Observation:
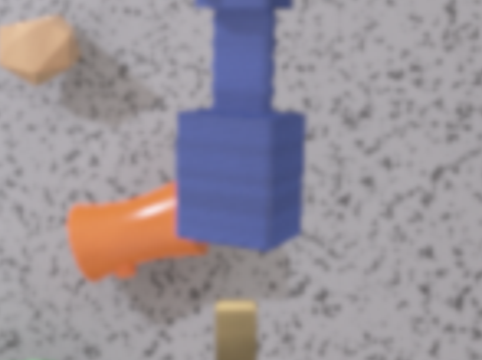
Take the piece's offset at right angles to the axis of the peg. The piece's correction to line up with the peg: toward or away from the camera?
Toward
